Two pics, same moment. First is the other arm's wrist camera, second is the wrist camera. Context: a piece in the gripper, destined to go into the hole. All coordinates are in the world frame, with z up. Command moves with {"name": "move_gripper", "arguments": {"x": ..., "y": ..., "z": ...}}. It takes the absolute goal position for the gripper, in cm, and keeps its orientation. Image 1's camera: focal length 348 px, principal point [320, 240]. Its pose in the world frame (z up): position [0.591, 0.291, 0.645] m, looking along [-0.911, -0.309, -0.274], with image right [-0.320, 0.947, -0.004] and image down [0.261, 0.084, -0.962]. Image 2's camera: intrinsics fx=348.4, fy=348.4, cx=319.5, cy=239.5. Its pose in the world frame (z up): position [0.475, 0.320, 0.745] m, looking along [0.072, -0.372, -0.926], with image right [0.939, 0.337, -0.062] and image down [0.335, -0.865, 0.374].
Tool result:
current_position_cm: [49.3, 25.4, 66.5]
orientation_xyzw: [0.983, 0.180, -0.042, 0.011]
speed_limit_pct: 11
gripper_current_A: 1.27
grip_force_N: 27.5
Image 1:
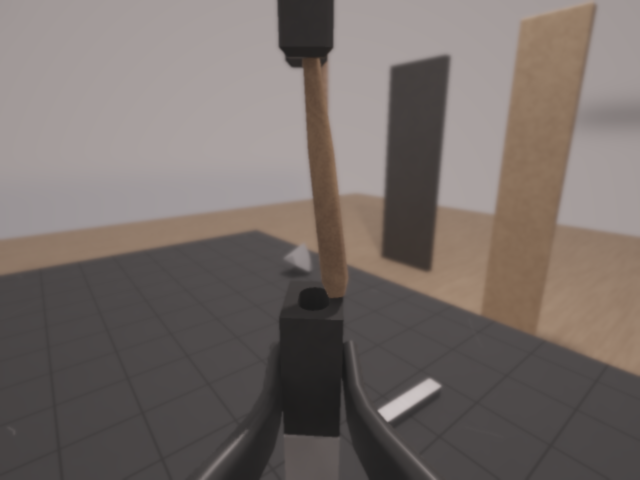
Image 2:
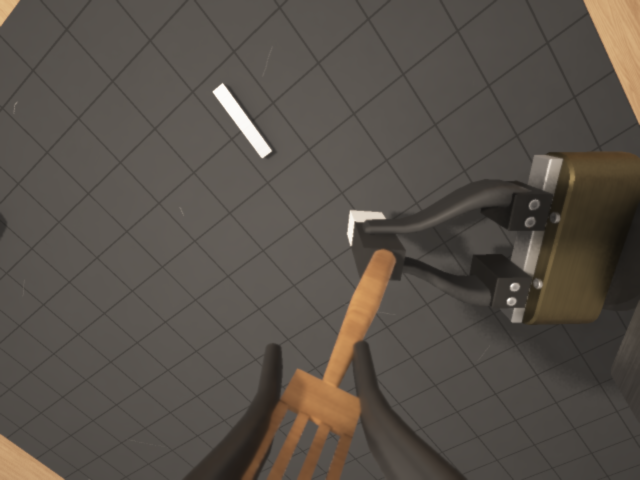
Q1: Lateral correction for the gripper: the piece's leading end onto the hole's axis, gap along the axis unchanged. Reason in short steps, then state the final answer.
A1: Now at [49.3, 25.4, 66.5]
Move by [0.1, -0.6, 0.0]
x: 49.3 + 0.1 = 49.4
y: 25.4 - 0.6 = 24.8
z: 66.5 + 0.0 = 66.5
So: {"name": "move_gripper", "arguments": {"x": 49.4, "y": 24.8, "z": 66.5}}
